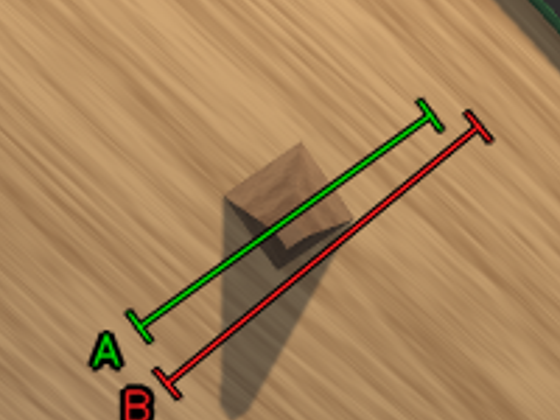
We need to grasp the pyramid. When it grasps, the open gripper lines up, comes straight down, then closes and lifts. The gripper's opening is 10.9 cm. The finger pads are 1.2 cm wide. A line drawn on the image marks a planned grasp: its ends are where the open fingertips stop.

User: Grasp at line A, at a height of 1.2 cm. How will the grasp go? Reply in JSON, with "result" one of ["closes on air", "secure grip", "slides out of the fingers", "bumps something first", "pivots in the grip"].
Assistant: {"result": "secure grip"}
